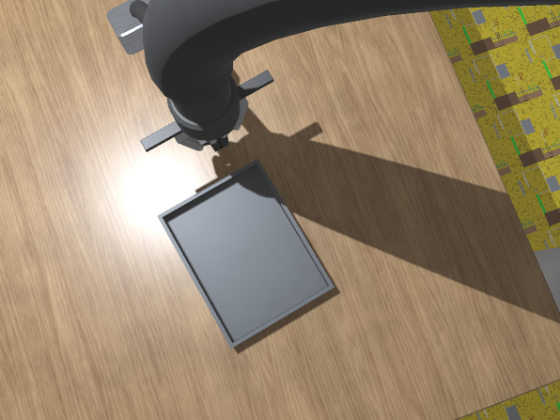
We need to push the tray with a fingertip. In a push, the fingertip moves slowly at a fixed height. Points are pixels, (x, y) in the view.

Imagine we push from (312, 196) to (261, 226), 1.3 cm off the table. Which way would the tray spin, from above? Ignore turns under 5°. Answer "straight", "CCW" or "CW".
CCW
